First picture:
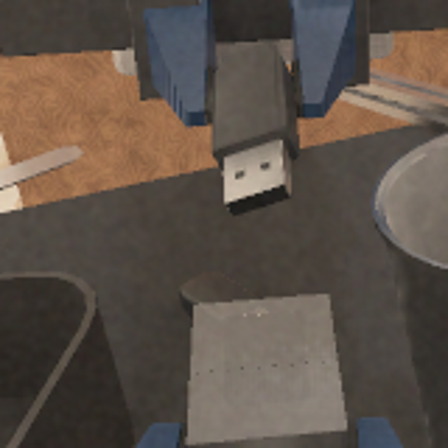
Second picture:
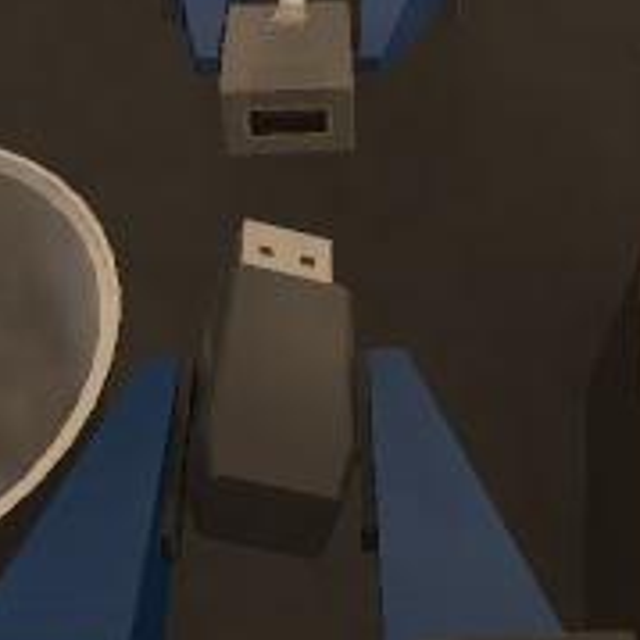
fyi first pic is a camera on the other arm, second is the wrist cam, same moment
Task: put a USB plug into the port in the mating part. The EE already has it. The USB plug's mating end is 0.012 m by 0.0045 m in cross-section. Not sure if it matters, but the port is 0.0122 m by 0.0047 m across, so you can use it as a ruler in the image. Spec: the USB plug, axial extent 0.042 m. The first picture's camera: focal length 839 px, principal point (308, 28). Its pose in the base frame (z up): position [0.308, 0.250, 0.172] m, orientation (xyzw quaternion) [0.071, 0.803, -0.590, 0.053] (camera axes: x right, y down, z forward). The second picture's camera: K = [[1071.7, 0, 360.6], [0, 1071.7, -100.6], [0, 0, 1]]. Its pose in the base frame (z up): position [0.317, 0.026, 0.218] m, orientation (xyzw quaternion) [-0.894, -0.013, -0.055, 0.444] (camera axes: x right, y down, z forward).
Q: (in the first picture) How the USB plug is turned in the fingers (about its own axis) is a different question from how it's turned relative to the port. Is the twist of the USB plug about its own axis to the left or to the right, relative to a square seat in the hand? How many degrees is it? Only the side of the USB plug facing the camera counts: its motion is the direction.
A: 19° left
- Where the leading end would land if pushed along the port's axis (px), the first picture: (263, 316)
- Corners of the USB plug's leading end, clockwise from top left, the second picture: (243, 217), (332, 239), (322, 267), (234, 245)
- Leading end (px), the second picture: (283, 242)
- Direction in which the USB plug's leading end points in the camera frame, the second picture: [-0.03, -0.32, 0.95]
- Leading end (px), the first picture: (258, 200)
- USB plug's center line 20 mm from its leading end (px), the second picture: (277, 351)
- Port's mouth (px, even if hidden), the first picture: (263, 328)
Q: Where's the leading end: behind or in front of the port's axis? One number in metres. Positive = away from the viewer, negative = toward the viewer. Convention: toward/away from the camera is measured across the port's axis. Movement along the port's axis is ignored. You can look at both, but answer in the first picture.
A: -0.002
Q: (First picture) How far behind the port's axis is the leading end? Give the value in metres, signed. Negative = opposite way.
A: -0.002
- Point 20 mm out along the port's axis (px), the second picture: (286, 212)
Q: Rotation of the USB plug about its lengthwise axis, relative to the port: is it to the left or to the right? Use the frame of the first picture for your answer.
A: Left
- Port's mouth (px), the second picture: (288, 121)
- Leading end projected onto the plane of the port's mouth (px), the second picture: (287, 109)
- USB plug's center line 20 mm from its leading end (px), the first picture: (255, 127)
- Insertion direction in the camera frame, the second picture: [-0.04, -0.45, 0.89]
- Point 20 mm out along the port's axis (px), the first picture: (259, 240)
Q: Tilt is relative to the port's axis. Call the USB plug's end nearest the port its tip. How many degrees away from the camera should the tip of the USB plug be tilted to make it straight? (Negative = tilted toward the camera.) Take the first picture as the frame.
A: -8°
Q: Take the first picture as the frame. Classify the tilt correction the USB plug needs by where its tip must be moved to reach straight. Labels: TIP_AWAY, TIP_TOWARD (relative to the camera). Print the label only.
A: TIP_TOWARD
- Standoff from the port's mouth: 0.028 m
